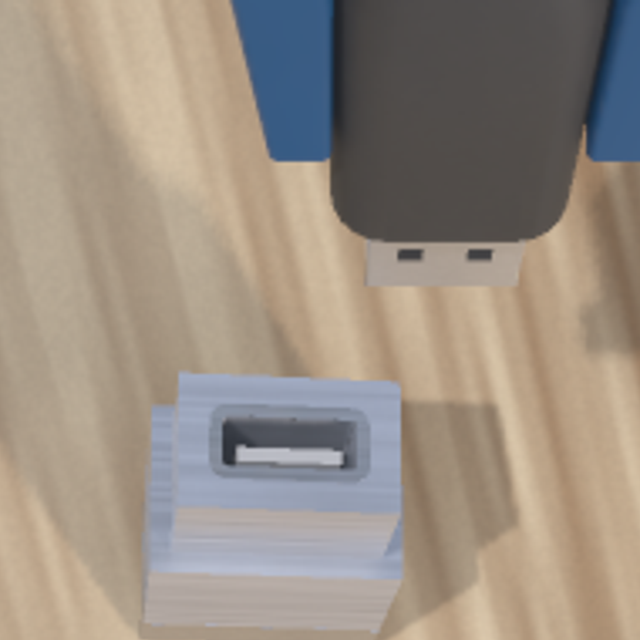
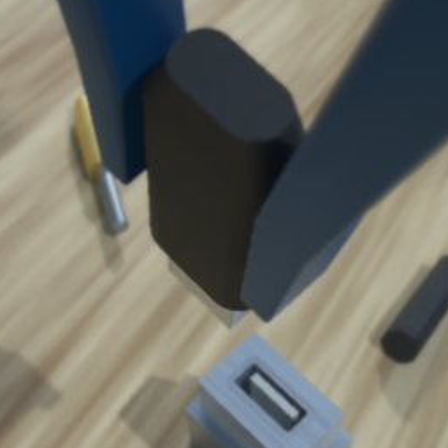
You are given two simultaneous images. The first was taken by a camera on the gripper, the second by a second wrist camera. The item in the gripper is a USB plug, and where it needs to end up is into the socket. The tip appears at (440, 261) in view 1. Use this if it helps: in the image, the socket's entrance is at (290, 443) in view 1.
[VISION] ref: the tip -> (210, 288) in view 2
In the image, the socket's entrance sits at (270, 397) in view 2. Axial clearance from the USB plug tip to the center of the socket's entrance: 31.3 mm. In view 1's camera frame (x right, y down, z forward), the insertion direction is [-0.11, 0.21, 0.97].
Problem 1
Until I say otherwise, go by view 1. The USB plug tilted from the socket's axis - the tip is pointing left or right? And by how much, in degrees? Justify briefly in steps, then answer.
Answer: Tip at (440, 261)
30 mm back along its center line: (464, 58)
If it were straight, that would be at (512, 64)
The difference has a component of 48.0 px left
At about 15.01 px/mm, that's 48.0 / 15.01 = 3.2 mm
Its back end leans asin(3.2 / 30) = 6° that way, so its tip points right
Answer: right, 6 degrees
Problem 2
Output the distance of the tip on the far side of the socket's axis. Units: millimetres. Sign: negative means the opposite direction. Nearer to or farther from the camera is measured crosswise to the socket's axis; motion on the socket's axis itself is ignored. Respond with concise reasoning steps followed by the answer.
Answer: View 1: tip at (440, 261), socket at (290, 443)
View 2: tip at (210, 288), socket at (270, 397)
Let g be the gap along the axis, d the offset away from view 1's camera, and s the offset to the right in view 1
s ≈ 7.5 mm
In view 1 it looks 16.8 mm out along the axis: 0.37 g + 0.93 d - 0.04 s = 16.8
In view 2 it looks 13.7 mm out along the axis: 0.34 g - 0.51 d + 0.79 s = 13.7
Solving: g = 31.6 mm, d = 5.8 mm
Answer: +5.8
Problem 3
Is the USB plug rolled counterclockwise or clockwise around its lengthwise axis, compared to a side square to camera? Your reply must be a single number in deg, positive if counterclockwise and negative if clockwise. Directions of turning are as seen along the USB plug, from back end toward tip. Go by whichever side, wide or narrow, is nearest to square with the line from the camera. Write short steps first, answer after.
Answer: Across its tip, its midline runs from (364, 261) to (516, 261)
Square to the camera, that would run from (365, 253) to (516, 270)
So it's rolled about 7° counterclockwise
Answer: +7
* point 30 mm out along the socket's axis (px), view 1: (327, 304)
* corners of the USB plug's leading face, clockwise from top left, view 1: (364, 235), (516, 235), (517, 288), (365, 288)
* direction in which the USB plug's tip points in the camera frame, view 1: [0.00, 0.22, 0.97]
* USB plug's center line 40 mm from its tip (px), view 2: (225, 129)
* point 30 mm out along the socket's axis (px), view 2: (276, 319)
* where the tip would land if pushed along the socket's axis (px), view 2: (216, 374)
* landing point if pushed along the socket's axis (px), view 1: (386, 411)
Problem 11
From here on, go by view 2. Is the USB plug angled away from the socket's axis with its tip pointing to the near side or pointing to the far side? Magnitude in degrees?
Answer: far side, 5 degrees
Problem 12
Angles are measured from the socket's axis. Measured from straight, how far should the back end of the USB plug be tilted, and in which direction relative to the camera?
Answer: 5°, away from the camera
